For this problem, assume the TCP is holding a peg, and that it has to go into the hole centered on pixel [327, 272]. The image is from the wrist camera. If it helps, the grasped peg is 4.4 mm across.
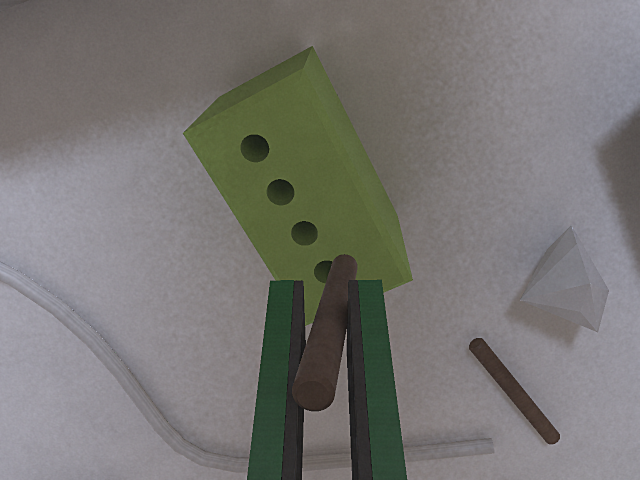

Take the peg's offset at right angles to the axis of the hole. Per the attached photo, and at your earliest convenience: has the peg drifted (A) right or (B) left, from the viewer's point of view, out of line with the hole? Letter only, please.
A
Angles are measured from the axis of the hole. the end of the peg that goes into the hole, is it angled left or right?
right
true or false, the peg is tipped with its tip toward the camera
false
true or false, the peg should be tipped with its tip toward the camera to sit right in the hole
true
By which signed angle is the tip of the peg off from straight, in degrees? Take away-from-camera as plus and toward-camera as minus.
+9°
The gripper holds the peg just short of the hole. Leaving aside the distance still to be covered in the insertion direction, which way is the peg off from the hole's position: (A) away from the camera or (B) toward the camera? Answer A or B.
B
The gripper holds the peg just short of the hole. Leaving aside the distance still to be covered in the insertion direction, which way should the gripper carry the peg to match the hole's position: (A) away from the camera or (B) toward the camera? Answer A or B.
A
